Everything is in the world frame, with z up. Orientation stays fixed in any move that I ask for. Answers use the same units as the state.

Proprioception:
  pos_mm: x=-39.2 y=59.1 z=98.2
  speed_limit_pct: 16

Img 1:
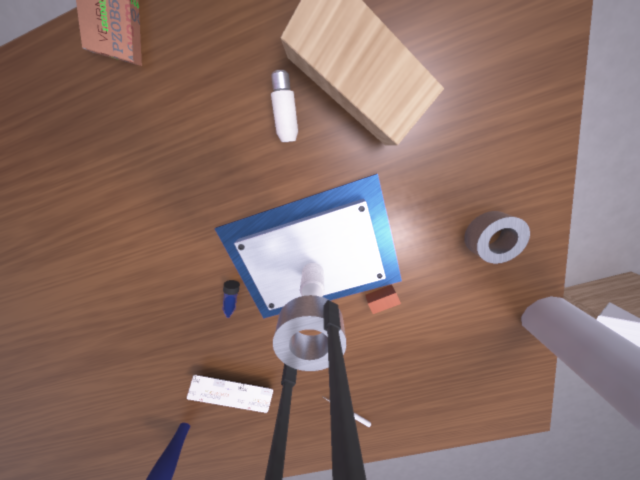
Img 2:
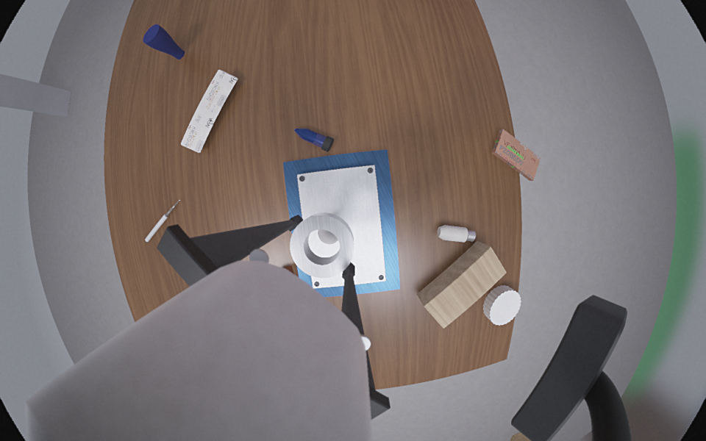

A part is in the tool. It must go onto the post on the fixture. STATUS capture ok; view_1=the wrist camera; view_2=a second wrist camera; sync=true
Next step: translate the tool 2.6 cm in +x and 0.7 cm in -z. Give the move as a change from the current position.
x=26.0 y=0.0 z=-7.0
